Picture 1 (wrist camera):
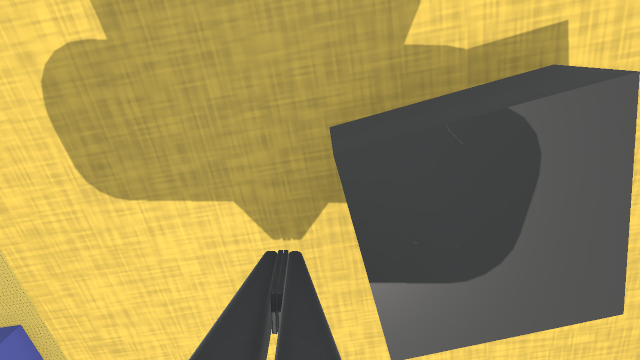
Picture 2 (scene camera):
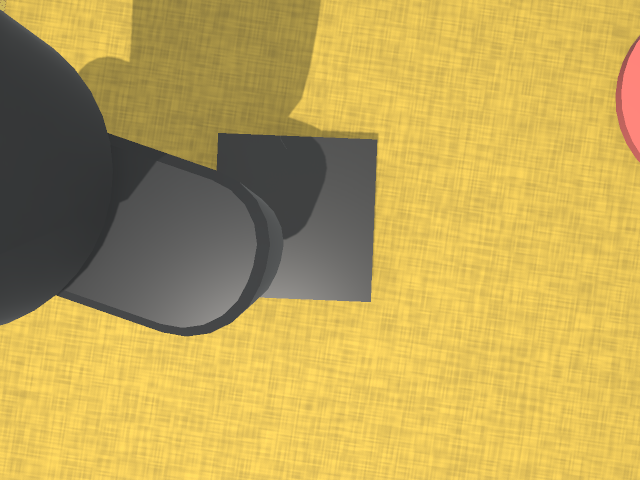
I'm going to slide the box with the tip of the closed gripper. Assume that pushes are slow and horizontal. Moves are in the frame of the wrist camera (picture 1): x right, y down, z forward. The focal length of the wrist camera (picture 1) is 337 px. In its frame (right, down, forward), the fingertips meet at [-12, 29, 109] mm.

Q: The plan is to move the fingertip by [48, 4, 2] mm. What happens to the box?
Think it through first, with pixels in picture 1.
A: The push goes from [283, 268] to [429, 278].
In picture 1, it goes mostly right.
The center of mass is at [470, 217]. Projected to the push's height, it's at [474, 221].
The push's line passes below the center of mass.
Pushing right, below the center of mass, turns it counterclockwise.
Answer: It slides, and turns counterclockwise by about 20° (seen from above).
